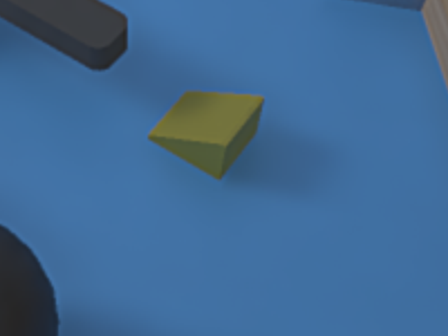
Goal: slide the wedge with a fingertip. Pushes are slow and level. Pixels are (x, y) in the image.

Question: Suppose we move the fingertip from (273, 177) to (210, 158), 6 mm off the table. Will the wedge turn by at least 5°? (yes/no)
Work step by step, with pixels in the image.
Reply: In the image, it goes mostly left.
The center of mass is at (213, 129). Projected to the push's height, it's at (212, 133).
The push's line passes below the center of mass.
Pushing left, below the center of mass, turns it clockwise.
Answer: yes
